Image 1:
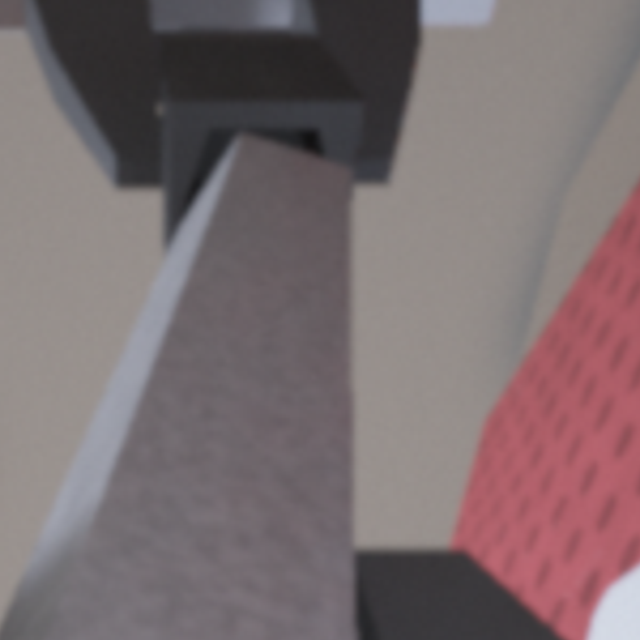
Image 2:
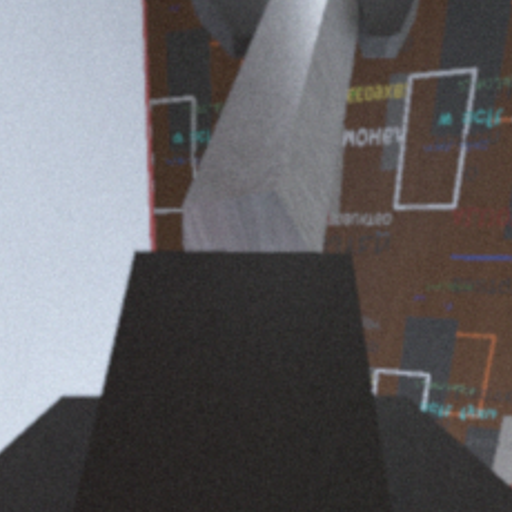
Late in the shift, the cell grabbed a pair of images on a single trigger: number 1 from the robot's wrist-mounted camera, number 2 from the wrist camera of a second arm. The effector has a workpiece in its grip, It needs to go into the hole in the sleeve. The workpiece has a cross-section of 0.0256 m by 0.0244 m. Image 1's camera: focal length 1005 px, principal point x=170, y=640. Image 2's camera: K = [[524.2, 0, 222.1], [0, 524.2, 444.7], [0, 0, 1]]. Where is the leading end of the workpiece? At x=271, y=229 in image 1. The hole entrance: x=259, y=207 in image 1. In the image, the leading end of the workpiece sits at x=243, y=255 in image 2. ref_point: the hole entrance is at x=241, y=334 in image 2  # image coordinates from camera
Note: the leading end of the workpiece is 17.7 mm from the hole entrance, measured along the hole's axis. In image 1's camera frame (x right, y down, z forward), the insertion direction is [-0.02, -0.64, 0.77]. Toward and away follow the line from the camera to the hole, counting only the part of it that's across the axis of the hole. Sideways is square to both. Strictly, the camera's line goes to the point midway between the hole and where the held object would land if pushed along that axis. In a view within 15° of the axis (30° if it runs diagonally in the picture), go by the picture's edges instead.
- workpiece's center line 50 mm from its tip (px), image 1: x=242, y=367
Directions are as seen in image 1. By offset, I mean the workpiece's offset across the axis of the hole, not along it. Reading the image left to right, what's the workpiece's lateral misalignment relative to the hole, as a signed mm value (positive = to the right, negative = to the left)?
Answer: +0.7 mm
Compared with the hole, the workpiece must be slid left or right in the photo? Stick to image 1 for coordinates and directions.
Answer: Left
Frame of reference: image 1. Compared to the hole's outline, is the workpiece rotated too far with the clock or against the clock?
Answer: with
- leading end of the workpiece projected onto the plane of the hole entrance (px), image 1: x=260, y=193
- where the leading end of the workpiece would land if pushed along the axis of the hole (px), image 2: x=241, y=323
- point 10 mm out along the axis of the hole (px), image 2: x=242, y=293
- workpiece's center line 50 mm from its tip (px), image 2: x=283, y=118
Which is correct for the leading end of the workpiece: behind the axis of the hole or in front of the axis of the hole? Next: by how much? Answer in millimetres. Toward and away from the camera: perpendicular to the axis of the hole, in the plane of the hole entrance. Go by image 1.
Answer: in front, 2.0 mm
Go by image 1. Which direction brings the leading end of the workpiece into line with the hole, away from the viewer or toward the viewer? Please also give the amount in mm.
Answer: away, 2.0 mm
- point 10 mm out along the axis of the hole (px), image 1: x=265, y=227
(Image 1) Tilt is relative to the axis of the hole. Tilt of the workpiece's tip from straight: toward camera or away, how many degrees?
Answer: Away, 5°
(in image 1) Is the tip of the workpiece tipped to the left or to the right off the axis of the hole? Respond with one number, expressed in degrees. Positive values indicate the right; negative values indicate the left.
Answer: +8
